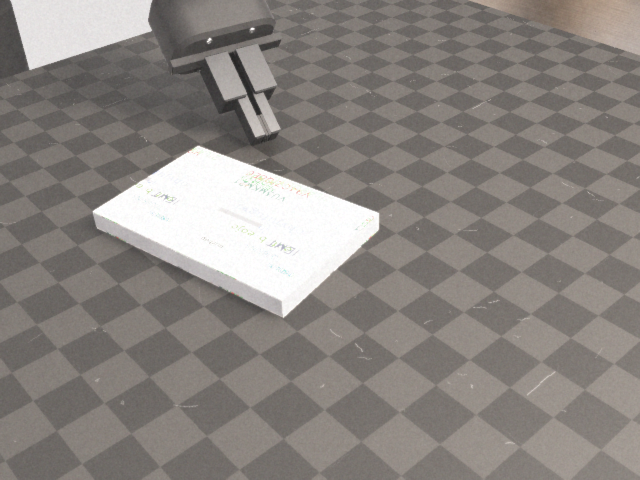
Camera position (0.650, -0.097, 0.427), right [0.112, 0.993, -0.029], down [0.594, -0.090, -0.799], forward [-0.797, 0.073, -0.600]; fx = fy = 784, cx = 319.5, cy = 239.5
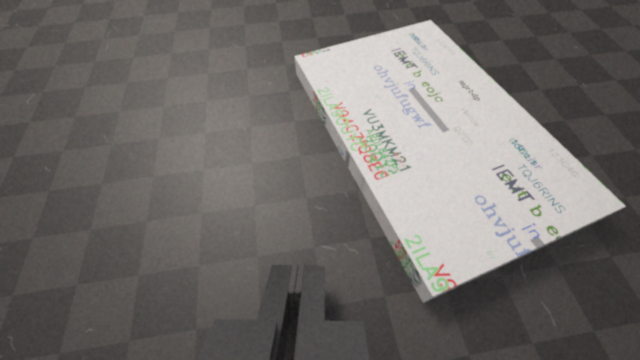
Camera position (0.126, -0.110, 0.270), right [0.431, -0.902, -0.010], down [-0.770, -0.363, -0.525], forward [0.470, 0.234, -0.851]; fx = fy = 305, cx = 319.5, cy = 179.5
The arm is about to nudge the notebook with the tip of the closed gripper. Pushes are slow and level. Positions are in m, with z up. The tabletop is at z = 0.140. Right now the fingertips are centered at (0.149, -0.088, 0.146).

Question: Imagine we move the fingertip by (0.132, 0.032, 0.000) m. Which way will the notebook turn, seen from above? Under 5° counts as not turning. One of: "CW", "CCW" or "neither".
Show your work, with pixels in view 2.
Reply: The push goes from (298, 278) to (351, 62).
In view 2, it goes mostly up.
The center of mass is at (427, 126).
The push's line passes left of the center of mass.
Pushing up, left of the center of mass, turns it clockwise.
Answer: CW

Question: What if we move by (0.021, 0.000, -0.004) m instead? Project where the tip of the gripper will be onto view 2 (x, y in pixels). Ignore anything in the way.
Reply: (321, 236)

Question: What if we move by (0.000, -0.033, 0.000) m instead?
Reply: (377, 317)

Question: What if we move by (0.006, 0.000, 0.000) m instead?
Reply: (306, 265)
